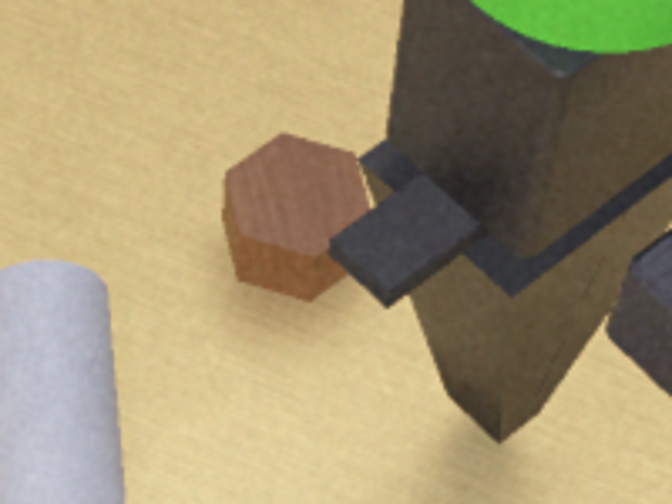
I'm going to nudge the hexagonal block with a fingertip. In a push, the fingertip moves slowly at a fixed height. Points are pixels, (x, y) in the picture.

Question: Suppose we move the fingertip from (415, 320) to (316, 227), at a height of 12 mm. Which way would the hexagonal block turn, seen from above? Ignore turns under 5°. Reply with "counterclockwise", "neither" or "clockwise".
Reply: neither
